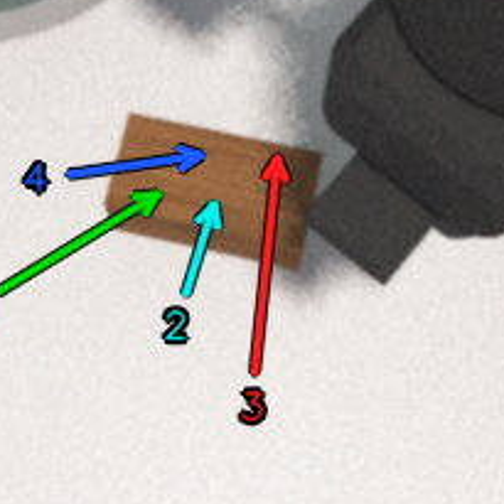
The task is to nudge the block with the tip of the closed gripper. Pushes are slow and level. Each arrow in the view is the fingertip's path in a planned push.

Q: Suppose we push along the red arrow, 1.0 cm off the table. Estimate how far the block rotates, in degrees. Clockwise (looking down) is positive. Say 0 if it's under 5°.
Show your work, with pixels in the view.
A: The push goes from (254, 372) to (277, 158).
In the view, it goes mostly up.
The center of mass is at (214, 192). Projected to the push's height, it's at (215, 197).
The push's line passes right of the center of mass.
Pushing up, right of the center of mass, turns it counterclockwise.
Answer: -61
